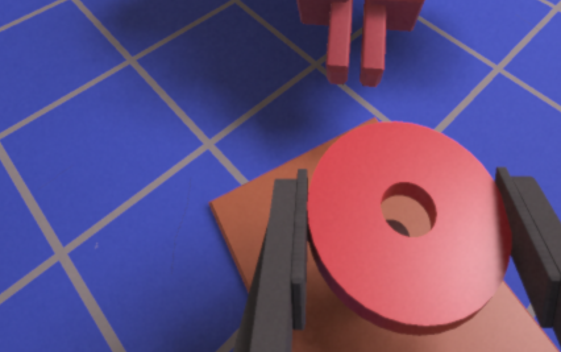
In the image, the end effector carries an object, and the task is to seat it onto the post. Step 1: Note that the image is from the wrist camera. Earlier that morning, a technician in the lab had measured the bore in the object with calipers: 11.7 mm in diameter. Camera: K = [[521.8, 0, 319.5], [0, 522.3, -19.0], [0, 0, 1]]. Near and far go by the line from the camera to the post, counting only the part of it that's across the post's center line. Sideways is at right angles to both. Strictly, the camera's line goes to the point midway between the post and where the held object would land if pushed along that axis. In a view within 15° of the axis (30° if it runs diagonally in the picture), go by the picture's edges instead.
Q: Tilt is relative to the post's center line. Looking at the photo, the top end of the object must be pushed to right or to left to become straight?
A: left
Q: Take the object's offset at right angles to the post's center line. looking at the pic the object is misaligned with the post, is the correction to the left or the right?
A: to the left
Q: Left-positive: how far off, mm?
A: -1 mm
